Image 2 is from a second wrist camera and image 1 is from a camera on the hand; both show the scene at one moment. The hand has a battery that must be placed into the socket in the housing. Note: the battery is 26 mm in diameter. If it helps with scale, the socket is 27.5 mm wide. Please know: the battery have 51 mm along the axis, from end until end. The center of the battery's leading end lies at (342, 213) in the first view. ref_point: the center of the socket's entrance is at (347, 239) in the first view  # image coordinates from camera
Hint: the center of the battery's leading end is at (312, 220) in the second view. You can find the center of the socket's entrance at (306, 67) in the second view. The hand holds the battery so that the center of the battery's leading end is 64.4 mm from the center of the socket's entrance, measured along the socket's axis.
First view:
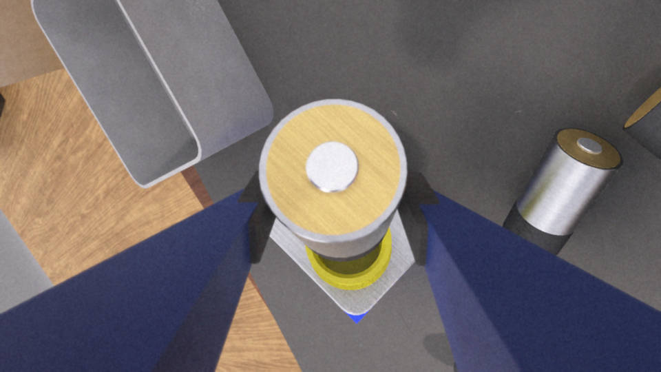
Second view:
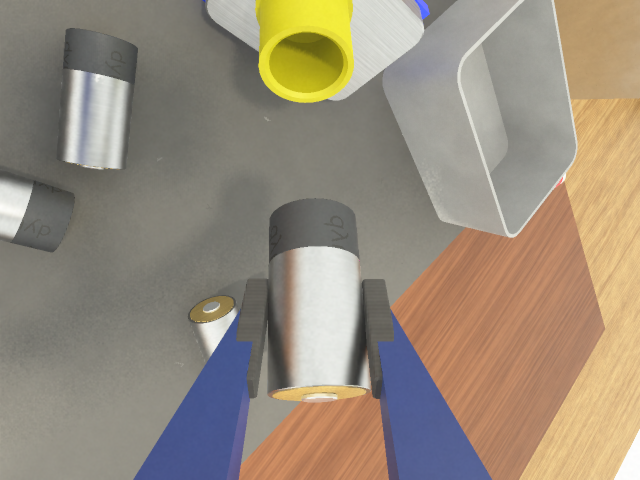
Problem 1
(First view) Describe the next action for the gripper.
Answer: It's lined up and straight, so slide it straight in.
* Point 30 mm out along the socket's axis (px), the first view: (345, 230)
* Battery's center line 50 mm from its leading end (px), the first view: (332, 167)
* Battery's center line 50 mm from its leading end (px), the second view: (319, 394)
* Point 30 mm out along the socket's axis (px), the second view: (309, 131)
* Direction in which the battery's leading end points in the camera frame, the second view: [-0.04, -0.89, 0.45]
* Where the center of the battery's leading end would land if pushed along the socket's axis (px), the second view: (306, 68)
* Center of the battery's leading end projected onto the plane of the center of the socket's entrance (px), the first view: (347, 239)
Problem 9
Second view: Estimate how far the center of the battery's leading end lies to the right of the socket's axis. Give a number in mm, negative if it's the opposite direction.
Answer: 0.0
